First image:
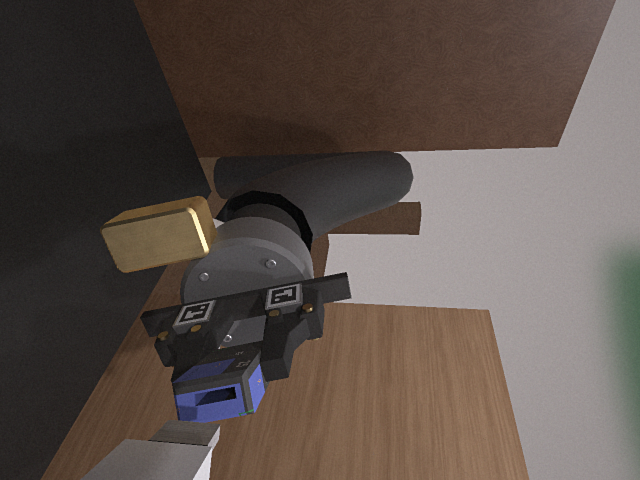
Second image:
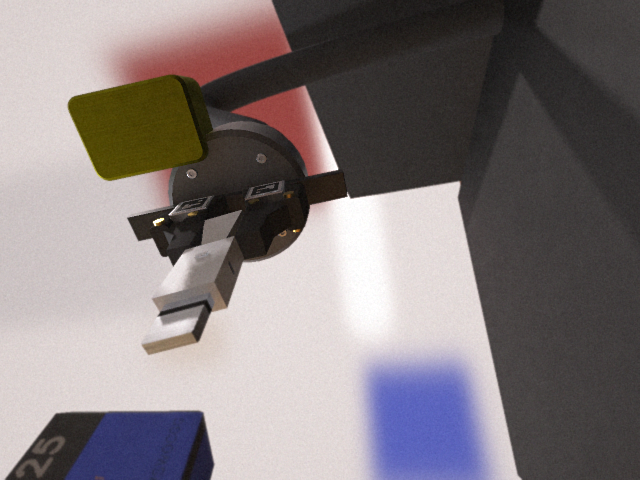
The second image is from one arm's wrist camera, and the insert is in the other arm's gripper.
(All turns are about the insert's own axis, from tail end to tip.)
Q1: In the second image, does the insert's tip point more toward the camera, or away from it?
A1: Toward
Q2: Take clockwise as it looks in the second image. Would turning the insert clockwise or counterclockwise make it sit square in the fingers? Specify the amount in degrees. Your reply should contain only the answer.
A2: 5° clockwise
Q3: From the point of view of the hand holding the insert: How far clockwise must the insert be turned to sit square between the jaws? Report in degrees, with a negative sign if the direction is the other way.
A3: -5
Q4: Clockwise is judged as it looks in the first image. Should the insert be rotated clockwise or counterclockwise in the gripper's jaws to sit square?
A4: Counterclockwise
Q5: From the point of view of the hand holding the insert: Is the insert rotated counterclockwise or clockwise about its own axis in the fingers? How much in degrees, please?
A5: 5° clockwise
